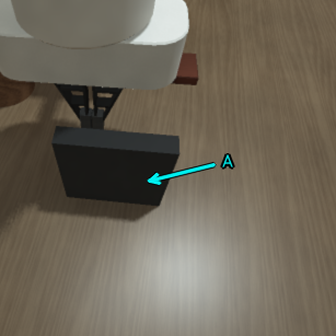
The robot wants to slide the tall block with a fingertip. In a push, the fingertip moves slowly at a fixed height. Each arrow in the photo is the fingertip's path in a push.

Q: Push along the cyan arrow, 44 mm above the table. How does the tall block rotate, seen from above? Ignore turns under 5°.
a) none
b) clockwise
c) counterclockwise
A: b
